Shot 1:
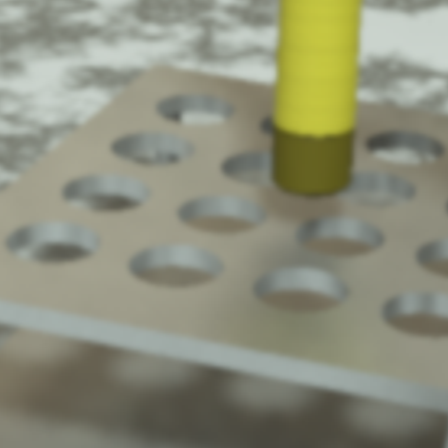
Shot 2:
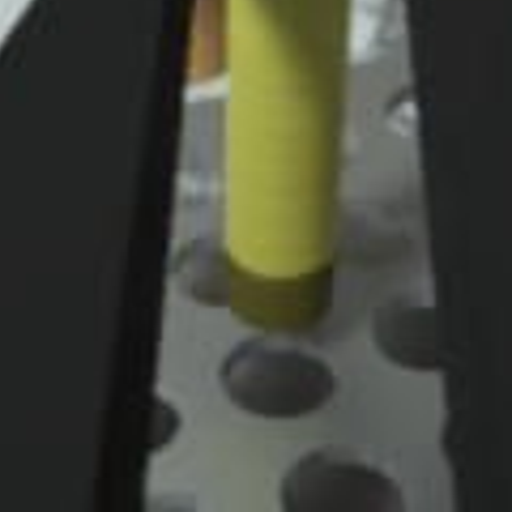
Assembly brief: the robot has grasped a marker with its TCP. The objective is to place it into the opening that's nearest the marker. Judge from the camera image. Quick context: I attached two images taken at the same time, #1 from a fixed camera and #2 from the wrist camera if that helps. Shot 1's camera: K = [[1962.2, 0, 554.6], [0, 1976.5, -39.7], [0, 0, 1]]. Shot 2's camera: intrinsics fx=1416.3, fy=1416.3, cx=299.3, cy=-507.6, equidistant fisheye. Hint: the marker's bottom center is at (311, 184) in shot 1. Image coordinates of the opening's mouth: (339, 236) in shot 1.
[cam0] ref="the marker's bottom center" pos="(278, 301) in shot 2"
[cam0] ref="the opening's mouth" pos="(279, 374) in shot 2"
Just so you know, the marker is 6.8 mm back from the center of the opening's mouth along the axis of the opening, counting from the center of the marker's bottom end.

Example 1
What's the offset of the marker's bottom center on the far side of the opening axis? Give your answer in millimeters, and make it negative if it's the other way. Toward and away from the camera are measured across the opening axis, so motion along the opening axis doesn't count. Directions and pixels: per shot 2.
+6
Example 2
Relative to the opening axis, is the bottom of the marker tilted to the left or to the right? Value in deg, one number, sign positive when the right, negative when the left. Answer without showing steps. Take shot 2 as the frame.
-2
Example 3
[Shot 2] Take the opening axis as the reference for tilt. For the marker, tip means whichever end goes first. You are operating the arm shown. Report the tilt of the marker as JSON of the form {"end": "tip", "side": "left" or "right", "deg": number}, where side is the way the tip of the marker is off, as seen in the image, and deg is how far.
{"end": "tip", "side": "left", "deg": 2}
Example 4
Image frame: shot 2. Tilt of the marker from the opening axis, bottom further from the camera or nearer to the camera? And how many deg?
nearer, 3°
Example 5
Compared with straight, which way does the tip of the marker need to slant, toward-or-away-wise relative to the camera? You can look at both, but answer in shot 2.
Away from the camera
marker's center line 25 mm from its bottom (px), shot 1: (319, 34)
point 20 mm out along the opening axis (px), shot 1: (349, 119)
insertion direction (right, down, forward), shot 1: [-0.11, 0.95, 0.29]
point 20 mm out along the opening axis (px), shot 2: (277, 268)
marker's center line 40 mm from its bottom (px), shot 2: (288, 42)
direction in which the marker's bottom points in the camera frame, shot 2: [-0.03, 0.98, 0.21]
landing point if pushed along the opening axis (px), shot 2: (279, 336)
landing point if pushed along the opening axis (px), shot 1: (308, 223)
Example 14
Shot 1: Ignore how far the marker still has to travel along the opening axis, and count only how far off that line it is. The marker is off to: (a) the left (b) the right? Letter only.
a
